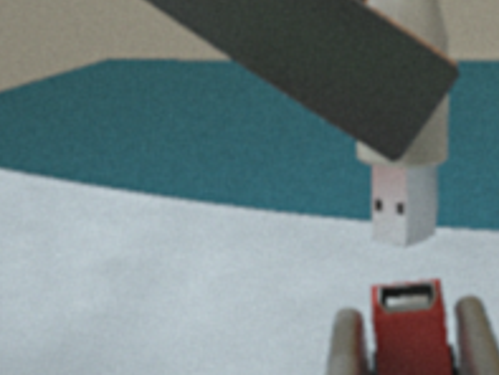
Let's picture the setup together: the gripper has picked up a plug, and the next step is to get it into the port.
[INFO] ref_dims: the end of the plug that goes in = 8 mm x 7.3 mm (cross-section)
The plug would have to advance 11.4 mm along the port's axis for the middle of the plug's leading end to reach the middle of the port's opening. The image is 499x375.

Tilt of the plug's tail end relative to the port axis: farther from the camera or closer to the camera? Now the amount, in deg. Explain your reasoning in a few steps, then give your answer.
If it were straight, the plug would be seen about 64° from end-on
It's seen about 72° from end-on
Its tail end leans 72 - 64 = 8° farther from the camera, so its tip points closer to the camera
=> 8° farther
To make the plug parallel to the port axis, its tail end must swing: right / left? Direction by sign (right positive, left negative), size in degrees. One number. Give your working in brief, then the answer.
Tip at (401, 237)
30 mm back along its center line: (403, 37)
If it were straight, that would be at (381, 40)
The difference has a component of 22.4 px right
At about 7.07 px/mm, that's 22.4 / 7.07 = 3.2 mm
Its tail end leans asin(3.2 / 30) = 6° that way, so its tip points left
=> -6
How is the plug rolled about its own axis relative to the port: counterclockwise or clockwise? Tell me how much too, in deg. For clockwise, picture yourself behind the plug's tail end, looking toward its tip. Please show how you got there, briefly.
Across its tip, its midline runs from (378, 233) to (424, 242)
Matched to the port, that would run from (374, 237) to (427, 237)
So it's rolled about 31° clockwise
=> 31° clockwise
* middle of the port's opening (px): (406, 296)
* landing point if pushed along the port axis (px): (407, 302)
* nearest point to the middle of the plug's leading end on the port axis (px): (400, 233)
